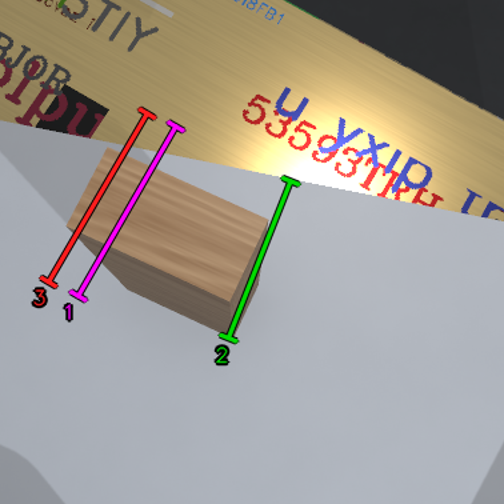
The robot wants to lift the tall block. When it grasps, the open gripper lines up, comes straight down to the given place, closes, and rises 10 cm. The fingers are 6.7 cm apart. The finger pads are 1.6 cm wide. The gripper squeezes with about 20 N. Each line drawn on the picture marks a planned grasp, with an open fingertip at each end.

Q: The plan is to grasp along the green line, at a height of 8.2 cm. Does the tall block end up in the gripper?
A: Yes
